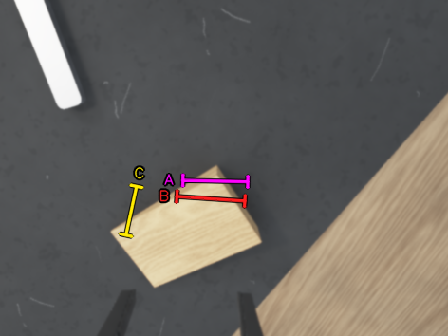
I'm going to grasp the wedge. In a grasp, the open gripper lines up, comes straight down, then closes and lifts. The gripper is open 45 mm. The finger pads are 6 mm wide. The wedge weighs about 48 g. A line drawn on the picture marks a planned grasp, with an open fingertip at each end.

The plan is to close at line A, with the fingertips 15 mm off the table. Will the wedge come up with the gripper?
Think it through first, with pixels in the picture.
Open fingertips: [182, 180] and [247, 181]
Way in: clear.
The fingers overlap it by 11 mm from their tips.
They meet a corner or a slope.
That's too steep for friction to hold.
Answer: No
